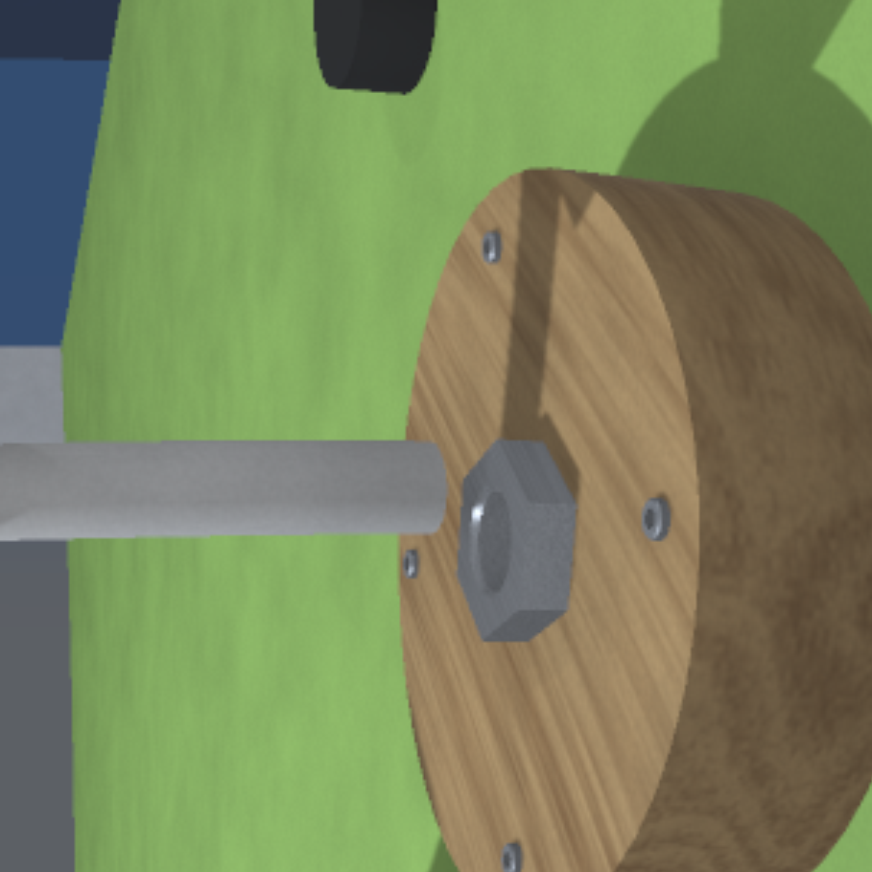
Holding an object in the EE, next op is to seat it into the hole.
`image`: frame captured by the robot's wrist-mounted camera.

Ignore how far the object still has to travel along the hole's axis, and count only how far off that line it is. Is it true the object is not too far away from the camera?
No
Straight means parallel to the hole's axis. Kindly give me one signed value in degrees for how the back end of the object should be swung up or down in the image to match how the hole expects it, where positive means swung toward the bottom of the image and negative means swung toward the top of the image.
-2°
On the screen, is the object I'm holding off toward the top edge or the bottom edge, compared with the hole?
top
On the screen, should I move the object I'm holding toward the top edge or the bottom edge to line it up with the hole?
bottom
